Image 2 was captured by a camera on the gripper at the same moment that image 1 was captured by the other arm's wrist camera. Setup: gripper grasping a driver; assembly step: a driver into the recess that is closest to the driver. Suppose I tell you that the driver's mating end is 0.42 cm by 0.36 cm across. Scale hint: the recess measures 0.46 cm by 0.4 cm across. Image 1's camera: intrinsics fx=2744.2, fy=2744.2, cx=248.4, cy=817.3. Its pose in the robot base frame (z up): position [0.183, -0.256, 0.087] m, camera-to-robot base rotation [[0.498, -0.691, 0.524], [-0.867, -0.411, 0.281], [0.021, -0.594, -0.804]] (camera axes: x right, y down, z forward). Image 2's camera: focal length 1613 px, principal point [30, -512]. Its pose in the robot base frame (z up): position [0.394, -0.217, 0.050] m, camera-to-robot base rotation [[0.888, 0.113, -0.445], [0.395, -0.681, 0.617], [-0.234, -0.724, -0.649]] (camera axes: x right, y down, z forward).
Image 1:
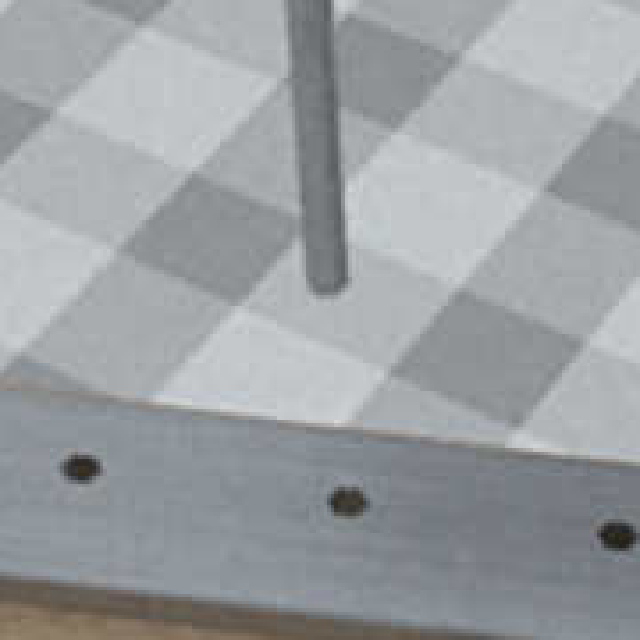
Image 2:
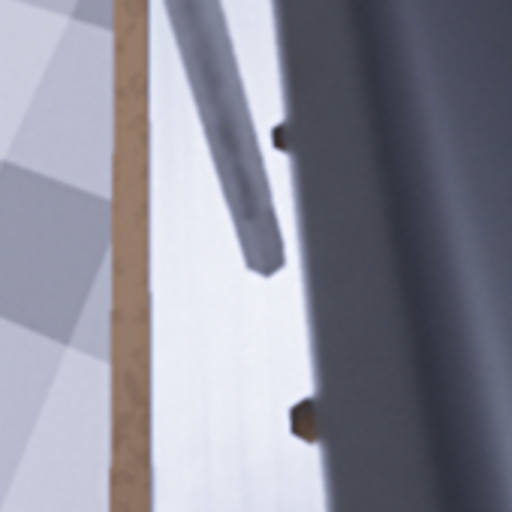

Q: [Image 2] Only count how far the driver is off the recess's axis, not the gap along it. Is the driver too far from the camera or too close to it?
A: Too far from the camera, by 3.2 mm.
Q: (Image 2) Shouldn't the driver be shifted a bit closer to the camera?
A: Yes
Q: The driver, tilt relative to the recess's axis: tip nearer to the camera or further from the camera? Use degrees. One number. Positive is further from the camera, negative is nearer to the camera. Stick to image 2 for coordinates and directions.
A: -5
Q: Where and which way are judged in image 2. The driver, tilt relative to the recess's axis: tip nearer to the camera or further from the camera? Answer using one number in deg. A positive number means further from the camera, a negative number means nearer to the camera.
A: -5
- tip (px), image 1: [327, 285]
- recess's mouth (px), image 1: [347, 502]
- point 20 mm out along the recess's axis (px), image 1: [358, 360]
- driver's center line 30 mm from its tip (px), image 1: [310, 21]
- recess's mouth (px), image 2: [309, 420]
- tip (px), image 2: [266, 257]
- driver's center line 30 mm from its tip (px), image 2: [207, 52]
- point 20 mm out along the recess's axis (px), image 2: [281, 340]
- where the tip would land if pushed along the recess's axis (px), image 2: [307, 381]
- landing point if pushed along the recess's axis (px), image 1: [315, 497]
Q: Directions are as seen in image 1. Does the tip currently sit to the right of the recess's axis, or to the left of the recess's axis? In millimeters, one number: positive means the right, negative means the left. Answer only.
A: -3.4
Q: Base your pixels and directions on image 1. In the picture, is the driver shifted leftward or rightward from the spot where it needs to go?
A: It's shifted leftward.
